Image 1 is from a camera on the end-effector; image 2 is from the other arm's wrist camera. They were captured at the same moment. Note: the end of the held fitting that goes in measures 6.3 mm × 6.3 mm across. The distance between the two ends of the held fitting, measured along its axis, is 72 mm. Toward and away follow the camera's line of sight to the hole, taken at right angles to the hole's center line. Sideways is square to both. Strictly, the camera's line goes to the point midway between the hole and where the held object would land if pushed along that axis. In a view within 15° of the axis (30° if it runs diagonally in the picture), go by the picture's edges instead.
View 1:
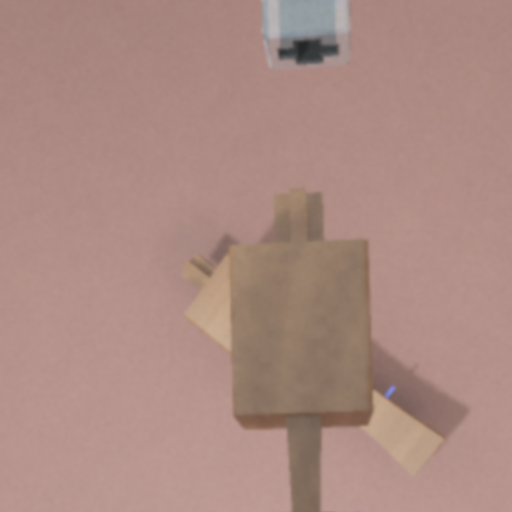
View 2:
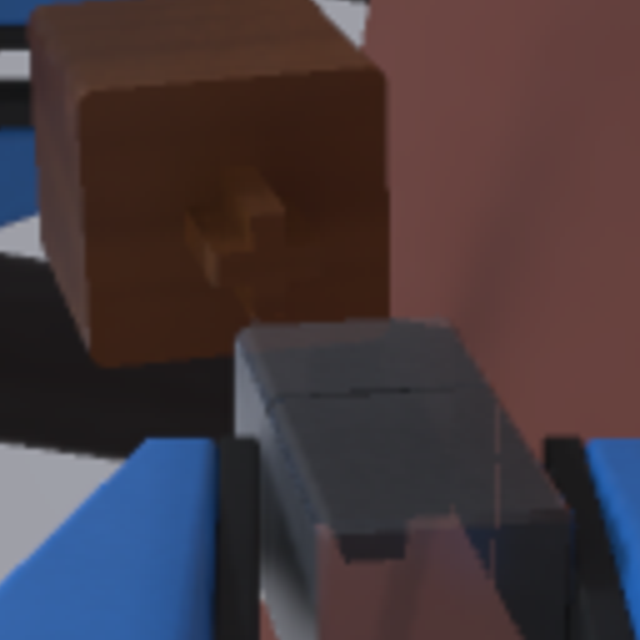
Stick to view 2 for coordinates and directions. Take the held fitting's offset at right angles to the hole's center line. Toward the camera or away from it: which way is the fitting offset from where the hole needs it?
Toward
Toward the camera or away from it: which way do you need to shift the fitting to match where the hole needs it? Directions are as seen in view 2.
Away
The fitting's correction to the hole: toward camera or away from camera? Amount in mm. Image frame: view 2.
Away from camera, 2.0 mm.
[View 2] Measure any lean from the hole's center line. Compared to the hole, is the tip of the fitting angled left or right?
Right.
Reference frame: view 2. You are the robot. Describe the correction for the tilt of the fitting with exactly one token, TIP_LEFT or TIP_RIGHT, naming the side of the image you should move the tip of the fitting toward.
TIP_LEFT
